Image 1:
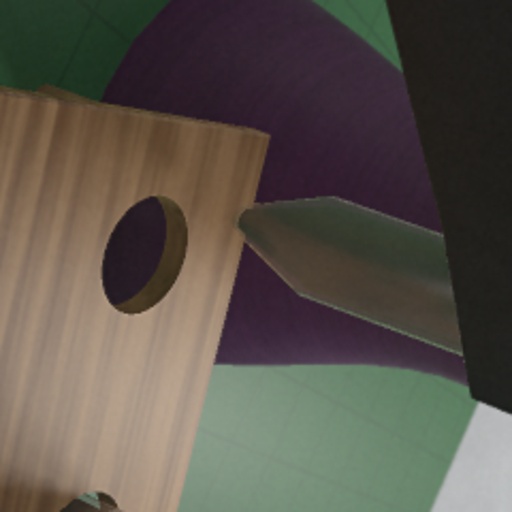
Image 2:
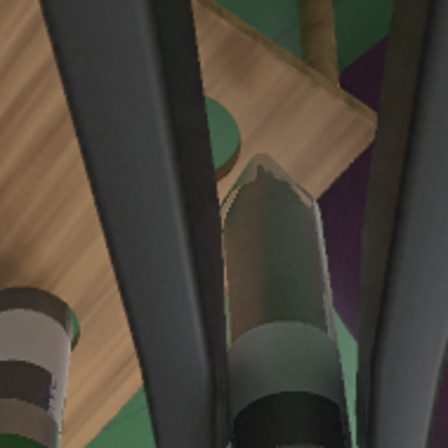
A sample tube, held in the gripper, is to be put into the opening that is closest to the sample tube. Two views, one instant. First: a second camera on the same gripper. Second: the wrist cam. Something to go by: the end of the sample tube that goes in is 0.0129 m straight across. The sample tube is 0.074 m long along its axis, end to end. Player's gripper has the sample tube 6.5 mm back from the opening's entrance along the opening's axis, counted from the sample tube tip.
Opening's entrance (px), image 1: (146, 255)
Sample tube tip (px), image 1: (239, 217)
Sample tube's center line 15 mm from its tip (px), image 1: (342, 255)
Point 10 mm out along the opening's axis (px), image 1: (211, 281)
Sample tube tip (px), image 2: (261, 163)
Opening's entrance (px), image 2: (182, 142)
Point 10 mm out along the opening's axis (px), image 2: (180, 188)
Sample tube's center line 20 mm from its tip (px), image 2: (272, 267)
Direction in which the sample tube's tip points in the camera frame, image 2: [-0.08, -0.77, 0.63]
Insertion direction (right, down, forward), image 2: [-0.02, -0.75, 0.66]
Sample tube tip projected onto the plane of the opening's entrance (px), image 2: (261, 133)
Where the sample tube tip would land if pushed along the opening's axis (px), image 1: (197, 202)
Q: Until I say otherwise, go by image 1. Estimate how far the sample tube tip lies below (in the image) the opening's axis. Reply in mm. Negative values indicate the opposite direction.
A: -8.5
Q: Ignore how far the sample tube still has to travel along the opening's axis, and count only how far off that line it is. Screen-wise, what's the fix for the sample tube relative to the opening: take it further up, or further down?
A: Take it further down on the screen.
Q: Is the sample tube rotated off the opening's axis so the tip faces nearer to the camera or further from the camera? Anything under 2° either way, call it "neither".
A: Nearer
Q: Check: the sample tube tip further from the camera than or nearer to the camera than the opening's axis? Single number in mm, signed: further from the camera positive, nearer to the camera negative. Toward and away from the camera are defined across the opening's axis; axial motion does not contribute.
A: 5.8
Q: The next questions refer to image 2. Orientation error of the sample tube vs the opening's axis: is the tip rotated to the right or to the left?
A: Left
